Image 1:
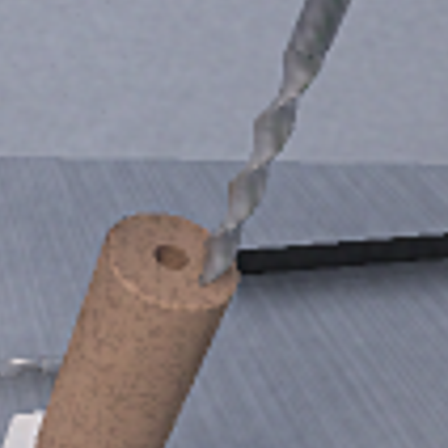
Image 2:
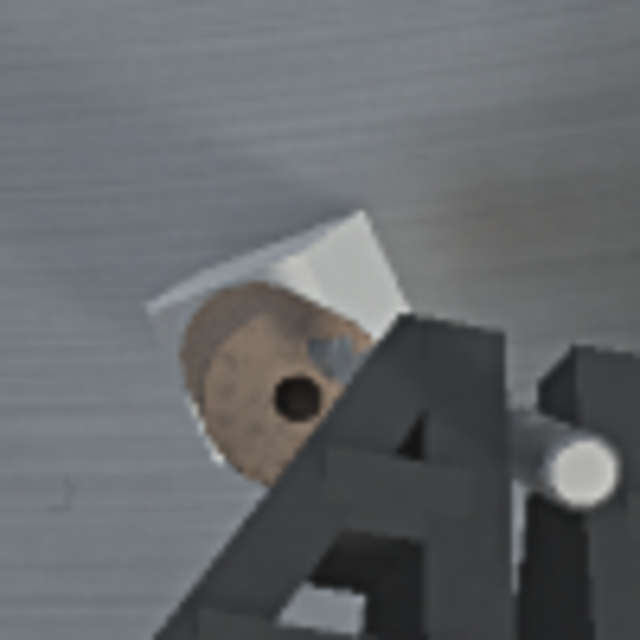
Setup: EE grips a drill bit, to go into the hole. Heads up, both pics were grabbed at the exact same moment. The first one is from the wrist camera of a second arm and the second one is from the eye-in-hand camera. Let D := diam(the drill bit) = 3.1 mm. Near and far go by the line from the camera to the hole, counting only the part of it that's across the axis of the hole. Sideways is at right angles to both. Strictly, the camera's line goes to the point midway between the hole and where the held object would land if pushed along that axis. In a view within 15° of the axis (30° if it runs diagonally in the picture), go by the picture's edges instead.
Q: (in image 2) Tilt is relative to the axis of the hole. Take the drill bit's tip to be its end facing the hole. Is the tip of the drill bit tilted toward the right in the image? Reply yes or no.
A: no
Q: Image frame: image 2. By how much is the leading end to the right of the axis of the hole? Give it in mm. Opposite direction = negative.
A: 1.8
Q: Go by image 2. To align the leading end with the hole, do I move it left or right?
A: left
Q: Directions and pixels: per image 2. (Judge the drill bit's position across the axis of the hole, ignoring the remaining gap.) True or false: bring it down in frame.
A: True
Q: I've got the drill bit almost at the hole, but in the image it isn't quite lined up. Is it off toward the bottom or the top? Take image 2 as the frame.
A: top
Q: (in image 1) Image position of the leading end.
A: (207, 276)
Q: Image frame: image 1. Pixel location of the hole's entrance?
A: (171, 257)
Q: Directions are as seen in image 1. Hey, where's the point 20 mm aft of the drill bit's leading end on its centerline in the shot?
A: (274, 123)
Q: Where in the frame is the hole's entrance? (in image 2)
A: (298, 399)
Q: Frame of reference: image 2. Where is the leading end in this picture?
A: (328, 351)
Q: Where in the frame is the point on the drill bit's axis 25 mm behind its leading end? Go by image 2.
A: (417, 396)
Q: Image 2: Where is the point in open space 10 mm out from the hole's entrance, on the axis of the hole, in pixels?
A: (315, 416)
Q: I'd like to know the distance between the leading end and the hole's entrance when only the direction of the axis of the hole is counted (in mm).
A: 0.3
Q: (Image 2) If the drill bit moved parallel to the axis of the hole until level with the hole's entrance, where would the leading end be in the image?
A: (327, 351)
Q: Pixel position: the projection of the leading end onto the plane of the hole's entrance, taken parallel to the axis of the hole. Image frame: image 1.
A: (206, 278)
